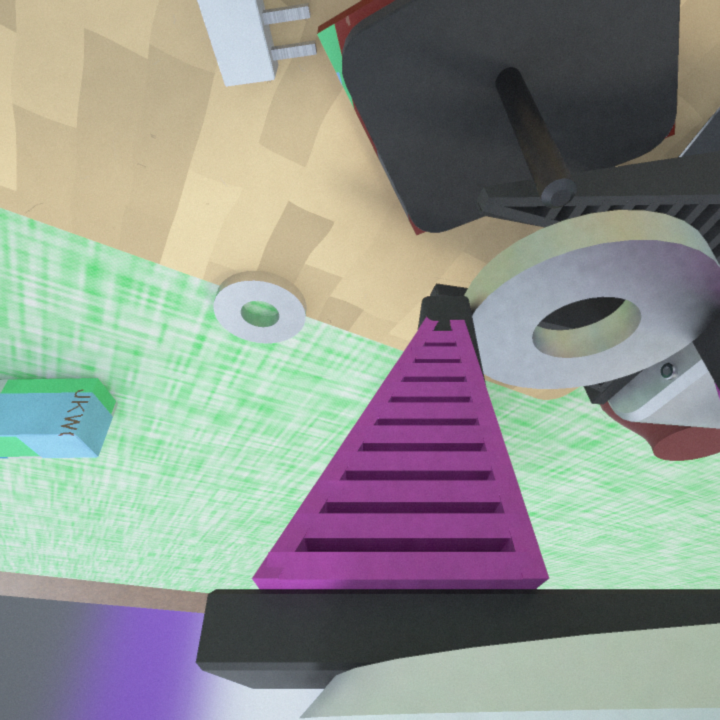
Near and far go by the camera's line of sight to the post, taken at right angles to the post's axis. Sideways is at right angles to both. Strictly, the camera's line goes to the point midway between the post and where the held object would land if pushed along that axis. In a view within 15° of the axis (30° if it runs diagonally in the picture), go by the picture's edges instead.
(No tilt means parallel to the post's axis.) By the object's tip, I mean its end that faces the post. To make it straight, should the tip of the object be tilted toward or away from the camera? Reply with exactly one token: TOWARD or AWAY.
AWAY
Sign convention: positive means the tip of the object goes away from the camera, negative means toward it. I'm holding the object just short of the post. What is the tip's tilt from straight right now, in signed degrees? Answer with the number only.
-3
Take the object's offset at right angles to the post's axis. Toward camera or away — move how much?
3.5 mm toward the camera.
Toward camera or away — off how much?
3.5 mm away from the camera.
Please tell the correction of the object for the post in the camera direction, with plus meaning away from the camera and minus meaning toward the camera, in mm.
-3.5 mm
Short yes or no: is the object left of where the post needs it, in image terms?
Yes
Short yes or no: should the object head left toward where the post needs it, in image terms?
No
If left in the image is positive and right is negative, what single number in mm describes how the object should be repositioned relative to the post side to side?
-4.1 mm
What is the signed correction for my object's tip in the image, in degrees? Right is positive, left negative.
-3°
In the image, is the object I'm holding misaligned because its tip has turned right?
Yes
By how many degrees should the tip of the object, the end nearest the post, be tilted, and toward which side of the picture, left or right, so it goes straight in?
3° to the left
